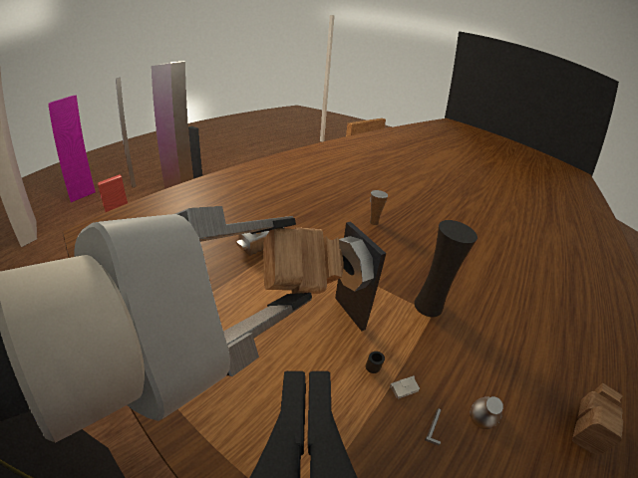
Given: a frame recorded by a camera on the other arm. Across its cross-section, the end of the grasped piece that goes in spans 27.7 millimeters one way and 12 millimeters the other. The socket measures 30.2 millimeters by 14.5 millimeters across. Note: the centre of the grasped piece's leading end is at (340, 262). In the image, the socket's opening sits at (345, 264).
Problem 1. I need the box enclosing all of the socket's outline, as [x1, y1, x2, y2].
[337, 253, 354, 275]

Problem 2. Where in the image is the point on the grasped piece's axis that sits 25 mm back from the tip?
(315, 261)

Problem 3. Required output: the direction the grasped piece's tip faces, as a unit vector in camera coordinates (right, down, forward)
[0.92, 0.06, 0.38]

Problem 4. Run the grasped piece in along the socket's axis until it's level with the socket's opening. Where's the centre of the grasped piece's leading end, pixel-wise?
(343, 261)

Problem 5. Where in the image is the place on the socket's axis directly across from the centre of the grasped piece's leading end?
(342, 265)

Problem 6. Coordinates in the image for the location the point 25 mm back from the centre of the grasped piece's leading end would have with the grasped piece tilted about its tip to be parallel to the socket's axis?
(317, 269)

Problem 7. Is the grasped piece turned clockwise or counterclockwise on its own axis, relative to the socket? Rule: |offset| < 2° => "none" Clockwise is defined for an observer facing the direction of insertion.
Clockwise

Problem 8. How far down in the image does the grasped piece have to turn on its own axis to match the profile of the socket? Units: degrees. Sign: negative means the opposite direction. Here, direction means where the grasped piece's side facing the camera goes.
-39

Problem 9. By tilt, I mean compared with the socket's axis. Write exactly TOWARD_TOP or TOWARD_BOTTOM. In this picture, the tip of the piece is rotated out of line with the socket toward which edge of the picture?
TOWARD_BOTTOM

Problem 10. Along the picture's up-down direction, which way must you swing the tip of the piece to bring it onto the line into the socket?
Upward

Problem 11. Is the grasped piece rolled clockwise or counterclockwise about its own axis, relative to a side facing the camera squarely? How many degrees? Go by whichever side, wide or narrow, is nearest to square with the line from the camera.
15° counterclockwise

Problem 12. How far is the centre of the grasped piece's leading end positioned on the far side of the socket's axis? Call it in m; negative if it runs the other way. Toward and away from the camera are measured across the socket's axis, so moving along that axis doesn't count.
0.0016

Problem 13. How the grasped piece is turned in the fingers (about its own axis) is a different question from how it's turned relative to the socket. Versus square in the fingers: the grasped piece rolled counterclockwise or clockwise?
Counterclockwise
